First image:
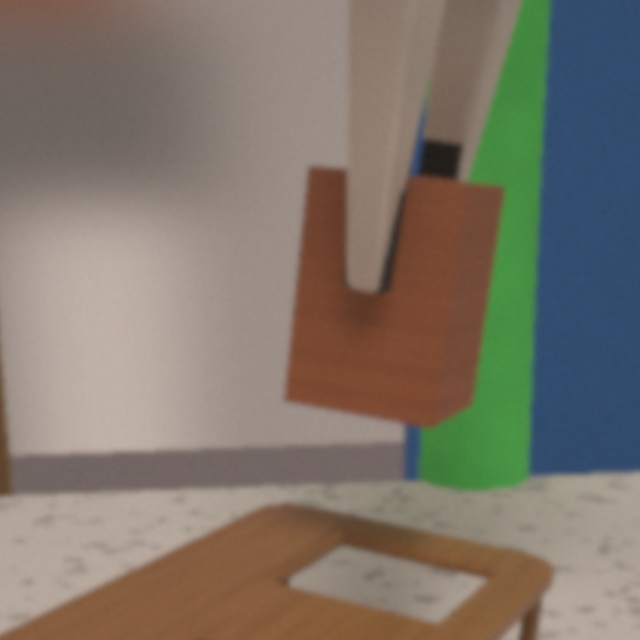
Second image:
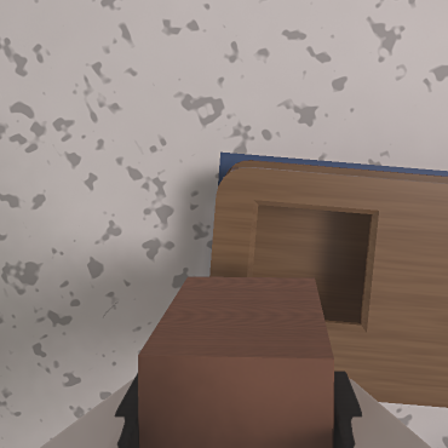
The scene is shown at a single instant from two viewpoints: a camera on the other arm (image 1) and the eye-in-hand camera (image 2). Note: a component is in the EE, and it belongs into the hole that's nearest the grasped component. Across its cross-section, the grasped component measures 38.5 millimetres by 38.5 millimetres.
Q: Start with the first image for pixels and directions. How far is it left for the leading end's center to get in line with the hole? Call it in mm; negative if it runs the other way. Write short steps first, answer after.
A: Leading end at (381, 403), hole at (385, 571)
Gap along the axis ≈ 37.0 mm
Pushed straight in, it lands at (368, 539)
Its miss has a component of 19.7 px left
Scale that way ≈ 3.9 px/mm
Offset = 19.7 / 3.9 = 5.1 mm
So: -5.1
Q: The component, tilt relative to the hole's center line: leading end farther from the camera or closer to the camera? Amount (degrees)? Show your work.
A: If it were straight, the component would be seen about 78° from end-on
It's seen about 79° from end-on
Its rear end leans 79 - 78 = 1° farther from the camera, so its leading end points closer to the camera
So: Closer, 1°
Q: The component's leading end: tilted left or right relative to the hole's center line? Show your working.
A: Leading end at (381, 403)
50 mm back along its center line: (406, 203)
If it were straight, that would be at (399, 203)
The difference has a component of 7.0 px right
At about 4.1 px/mm, that's 7.0 / 4.1 = 1.7 mm
Its rear end leans asin(1.7 / 50) = 2° that way, so its leading end points left
So: Left
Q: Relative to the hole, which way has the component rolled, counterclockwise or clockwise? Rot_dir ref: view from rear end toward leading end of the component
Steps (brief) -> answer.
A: Across its leading end, its midline runs from (312, 391) to (453, 416)
Matched to the hole, that would run from (314, 390) to (451, 417)
So it's rolled about 5° counterclockwise
So: Counterclockwise
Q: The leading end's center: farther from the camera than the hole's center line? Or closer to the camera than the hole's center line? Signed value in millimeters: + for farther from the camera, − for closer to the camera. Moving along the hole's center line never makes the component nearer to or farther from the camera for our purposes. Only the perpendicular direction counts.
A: 24.0
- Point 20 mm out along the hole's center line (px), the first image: (392, 494)
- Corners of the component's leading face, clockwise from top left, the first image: (283, 401), (337, 381), (472, 405), (432, 429)
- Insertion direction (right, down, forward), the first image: [-0.07, 0.95, 0.32]
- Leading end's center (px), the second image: (251, 339)
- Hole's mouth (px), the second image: (310, 266)
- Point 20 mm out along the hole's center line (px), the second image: (316, 283)
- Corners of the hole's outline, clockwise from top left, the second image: (258, 205), (373, 215), (362, 327), (248, 317)
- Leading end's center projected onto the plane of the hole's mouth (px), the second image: (253, 297)
